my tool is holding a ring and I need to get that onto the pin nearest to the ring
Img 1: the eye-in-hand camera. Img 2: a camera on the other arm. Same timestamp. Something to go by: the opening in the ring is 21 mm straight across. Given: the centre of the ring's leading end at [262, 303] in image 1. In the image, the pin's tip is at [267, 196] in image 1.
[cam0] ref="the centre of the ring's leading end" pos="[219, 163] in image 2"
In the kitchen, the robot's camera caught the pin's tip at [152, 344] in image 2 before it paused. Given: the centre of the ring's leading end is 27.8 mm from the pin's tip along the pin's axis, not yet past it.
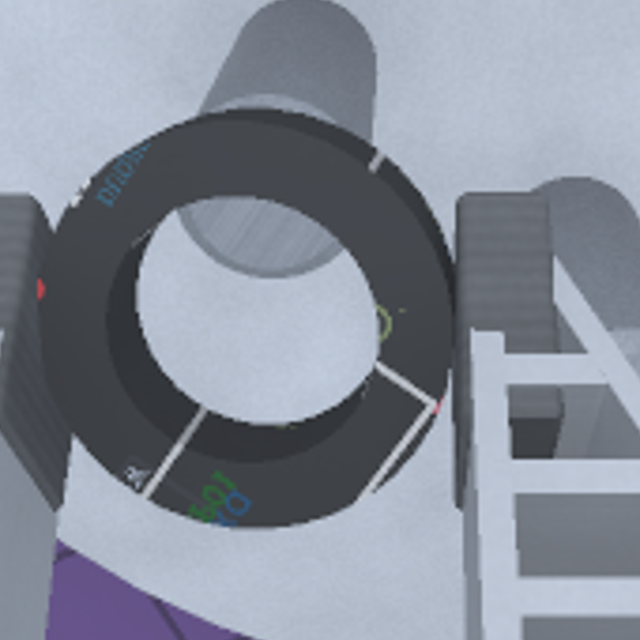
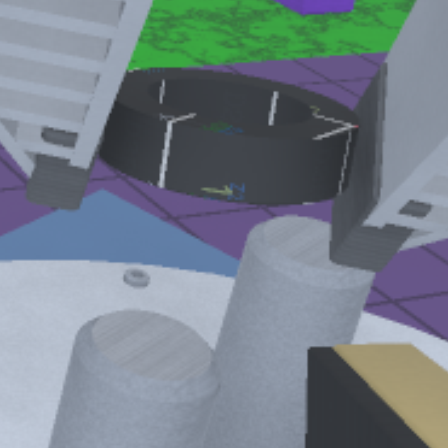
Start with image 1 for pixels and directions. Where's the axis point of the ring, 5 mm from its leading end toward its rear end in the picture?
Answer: [249, 320]
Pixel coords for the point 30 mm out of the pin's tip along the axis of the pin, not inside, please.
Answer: [229, 326]
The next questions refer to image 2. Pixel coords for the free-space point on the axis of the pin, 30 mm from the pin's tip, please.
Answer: [205, 148]
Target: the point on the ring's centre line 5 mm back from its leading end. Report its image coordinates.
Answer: [225, 125]
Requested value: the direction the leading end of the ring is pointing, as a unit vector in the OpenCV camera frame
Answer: [-0.11, 0.96, 0.27]
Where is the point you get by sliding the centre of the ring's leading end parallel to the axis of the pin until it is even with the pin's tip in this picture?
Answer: [169, 343]
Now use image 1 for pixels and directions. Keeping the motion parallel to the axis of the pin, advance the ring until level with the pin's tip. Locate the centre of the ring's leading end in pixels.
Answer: [290, 187]
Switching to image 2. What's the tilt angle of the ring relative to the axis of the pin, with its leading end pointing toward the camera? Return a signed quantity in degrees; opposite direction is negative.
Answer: 9
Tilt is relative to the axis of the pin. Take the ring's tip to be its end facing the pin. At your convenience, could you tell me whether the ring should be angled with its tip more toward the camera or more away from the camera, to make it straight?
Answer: Away
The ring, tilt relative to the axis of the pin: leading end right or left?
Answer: Right
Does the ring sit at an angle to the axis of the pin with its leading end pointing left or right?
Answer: Right
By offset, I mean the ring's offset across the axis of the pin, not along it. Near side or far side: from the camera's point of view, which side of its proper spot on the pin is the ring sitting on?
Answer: Far side
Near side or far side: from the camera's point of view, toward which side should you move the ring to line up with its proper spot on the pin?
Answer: Near side
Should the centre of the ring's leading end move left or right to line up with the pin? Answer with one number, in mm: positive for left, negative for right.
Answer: 2.2
